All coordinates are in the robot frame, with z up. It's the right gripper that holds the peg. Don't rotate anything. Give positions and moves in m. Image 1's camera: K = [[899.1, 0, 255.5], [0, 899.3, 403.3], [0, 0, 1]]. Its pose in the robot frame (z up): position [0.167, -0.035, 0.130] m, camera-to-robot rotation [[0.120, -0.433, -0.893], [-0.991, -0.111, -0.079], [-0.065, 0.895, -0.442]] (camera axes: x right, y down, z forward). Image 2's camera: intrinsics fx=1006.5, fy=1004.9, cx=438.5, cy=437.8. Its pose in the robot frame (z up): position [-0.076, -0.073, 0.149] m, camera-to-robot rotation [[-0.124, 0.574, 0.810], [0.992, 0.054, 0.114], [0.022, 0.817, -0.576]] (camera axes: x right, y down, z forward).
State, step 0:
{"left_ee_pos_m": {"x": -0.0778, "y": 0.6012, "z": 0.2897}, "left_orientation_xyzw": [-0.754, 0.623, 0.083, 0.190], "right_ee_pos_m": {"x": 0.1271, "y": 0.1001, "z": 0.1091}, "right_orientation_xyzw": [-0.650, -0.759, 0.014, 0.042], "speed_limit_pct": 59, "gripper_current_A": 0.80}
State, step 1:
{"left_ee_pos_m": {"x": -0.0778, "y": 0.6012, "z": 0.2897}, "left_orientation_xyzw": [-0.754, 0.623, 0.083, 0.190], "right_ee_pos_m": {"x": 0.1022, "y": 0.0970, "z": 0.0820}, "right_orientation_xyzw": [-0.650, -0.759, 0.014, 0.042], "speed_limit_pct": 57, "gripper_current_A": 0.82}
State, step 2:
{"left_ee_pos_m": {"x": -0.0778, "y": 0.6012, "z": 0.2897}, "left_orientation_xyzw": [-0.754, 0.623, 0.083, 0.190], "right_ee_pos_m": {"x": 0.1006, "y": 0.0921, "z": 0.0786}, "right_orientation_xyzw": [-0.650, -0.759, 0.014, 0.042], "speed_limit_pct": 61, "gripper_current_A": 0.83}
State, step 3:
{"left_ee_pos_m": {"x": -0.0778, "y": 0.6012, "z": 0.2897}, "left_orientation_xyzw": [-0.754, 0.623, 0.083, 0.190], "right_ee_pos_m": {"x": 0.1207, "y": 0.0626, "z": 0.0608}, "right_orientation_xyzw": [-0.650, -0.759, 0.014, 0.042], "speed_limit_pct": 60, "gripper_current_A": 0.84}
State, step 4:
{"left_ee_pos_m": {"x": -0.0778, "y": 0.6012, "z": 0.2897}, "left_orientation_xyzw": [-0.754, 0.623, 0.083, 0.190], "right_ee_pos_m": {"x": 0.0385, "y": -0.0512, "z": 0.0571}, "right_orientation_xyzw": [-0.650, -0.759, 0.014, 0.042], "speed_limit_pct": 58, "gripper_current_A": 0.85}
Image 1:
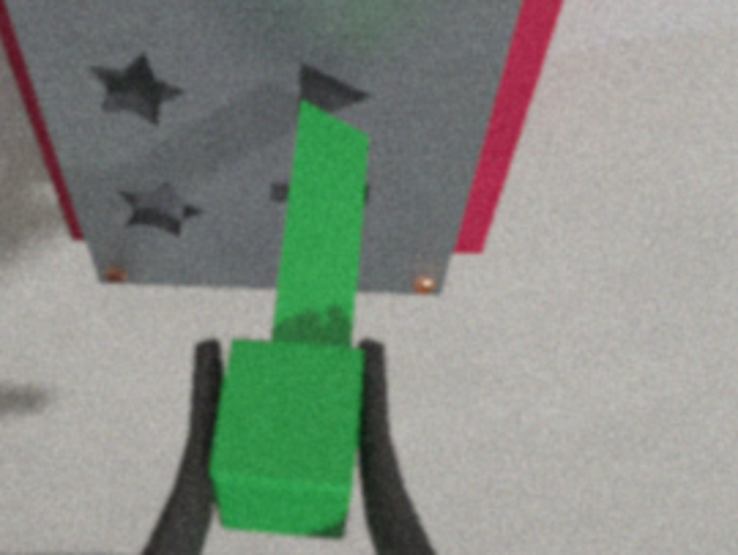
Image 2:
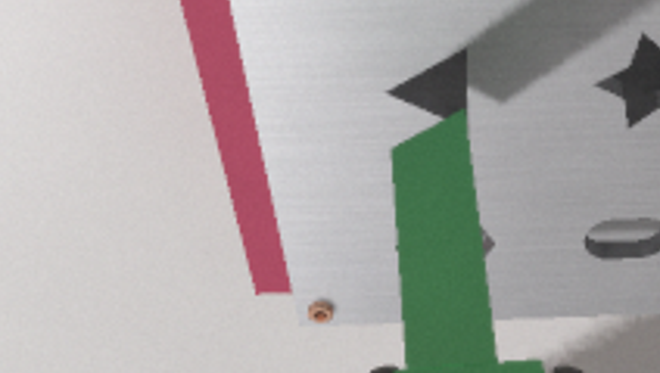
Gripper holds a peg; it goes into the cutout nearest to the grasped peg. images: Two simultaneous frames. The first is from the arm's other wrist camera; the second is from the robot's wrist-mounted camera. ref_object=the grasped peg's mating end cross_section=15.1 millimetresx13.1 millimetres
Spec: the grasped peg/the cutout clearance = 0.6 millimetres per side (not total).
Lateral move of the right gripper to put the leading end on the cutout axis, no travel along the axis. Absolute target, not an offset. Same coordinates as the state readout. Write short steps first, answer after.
Now at {"x": 0.0385, "y": -0.0512, "z": 0.0571}
Move by {"x": -0.0024, "y": -0.0001, "z": 0.0000}
x: 0.0385 - 0.0024 = 0.0361
y: -0.0512 - 0.0001 = -0.0513
z: 0.0571 + 0.0000 = 0.0571
=> {"x": 0.0361, "y": -0.0513, "z": 0.0571}
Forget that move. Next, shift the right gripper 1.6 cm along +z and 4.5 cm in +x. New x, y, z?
{"x": 0.0835, "y": -0.0512, "z": 0.0731}
